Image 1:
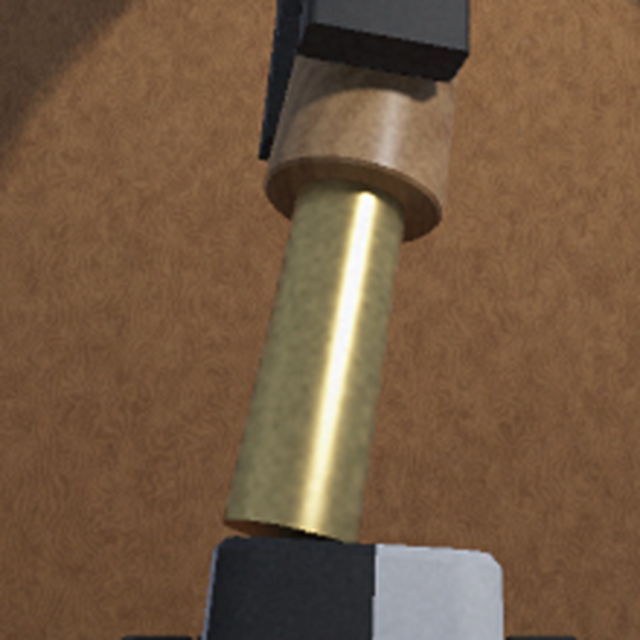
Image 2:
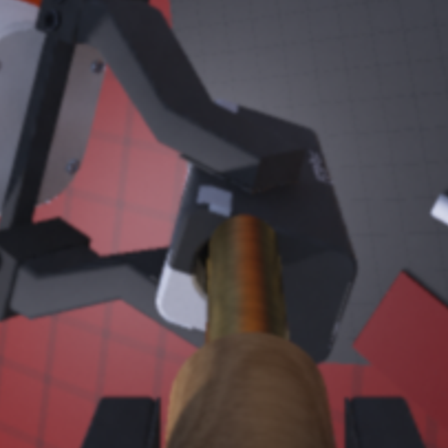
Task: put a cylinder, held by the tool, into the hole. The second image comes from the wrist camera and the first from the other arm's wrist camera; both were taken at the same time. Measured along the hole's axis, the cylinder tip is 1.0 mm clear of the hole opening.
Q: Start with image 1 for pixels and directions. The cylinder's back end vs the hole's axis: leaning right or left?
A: Right
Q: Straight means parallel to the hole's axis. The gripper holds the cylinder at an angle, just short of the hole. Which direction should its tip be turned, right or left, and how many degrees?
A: Right, 7 degrees
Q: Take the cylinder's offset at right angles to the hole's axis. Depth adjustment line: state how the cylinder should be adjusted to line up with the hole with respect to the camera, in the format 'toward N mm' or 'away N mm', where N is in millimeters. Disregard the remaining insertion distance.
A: toward 2.0 mm
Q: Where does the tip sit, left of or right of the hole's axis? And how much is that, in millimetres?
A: Left, 5.9 mm
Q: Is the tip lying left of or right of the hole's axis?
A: Left
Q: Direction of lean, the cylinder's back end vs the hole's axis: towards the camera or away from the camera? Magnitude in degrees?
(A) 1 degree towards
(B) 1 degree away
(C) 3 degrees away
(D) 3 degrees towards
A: C
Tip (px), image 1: (289, 536)
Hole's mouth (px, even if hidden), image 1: (347, 551)
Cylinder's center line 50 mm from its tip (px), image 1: (367, 120)
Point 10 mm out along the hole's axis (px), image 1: (353, 440)
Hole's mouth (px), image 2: (229, 270)
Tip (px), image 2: (244, 247)
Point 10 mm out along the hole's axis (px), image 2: (227, 298)
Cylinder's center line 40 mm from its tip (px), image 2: (249, 418)
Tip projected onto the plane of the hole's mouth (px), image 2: (244, 244)
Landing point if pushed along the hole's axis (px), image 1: (288, 548)
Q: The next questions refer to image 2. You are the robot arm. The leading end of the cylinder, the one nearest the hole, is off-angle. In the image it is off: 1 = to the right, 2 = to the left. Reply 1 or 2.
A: 2
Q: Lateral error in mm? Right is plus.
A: 2.9 mm
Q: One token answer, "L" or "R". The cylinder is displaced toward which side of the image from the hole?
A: R
